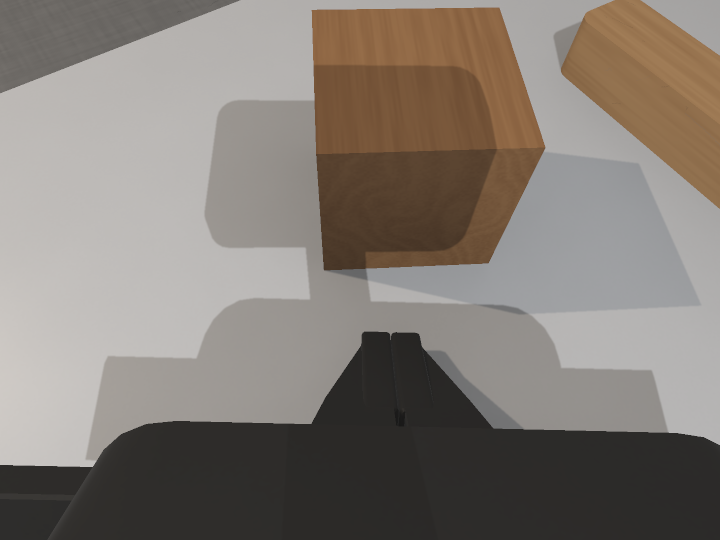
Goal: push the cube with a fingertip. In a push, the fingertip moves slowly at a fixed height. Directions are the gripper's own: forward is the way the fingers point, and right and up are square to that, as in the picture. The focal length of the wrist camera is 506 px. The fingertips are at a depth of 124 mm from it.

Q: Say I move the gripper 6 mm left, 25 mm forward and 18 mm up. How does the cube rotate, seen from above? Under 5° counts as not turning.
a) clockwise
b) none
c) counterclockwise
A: a

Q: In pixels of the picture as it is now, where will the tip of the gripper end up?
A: (366, 235)

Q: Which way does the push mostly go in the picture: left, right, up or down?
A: up

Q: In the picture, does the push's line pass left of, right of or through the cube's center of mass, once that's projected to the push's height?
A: Left of it
